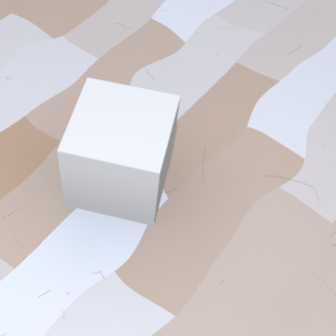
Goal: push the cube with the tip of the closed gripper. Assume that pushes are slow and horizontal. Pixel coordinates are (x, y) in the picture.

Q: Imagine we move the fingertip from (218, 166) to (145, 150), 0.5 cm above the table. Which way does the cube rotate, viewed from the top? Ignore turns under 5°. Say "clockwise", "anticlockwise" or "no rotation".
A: anticlockwise
